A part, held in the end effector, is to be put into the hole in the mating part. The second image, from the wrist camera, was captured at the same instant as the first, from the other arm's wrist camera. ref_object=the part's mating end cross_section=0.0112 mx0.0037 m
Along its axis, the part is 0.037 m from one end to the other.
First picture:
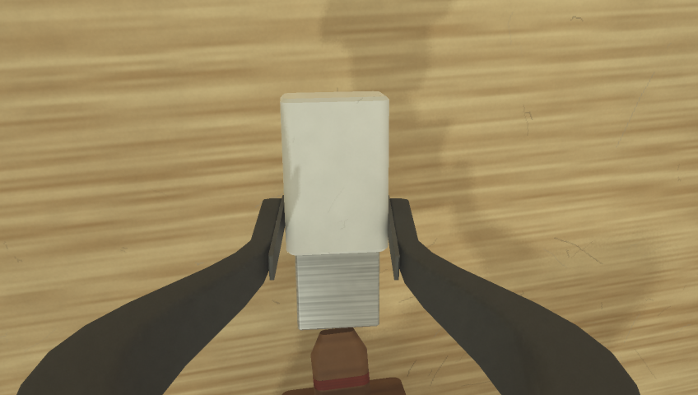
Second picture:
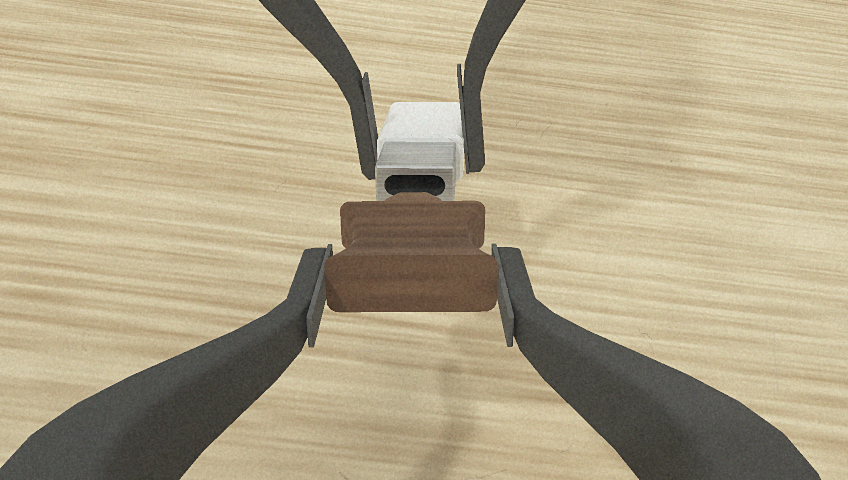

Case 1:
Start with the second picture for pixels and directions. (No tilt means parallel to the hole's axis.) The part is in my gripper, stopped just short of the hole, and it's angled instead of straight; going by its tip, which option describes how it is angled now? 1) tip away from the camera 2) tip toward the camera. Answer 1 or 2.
1

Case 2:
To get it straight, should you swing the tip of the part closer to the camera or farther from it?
closer

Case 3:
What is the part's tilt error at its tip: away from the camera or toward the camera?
The tip is off by 3° away from the camera.

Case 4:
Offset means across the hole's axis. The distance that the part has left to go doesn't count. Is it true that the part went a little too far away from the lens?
Yes

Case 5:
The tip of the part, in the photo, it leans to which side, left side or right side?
left

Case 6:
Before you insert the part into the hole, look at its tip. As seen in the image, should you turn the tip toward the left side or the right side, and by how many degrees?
The right side, 3 degrees
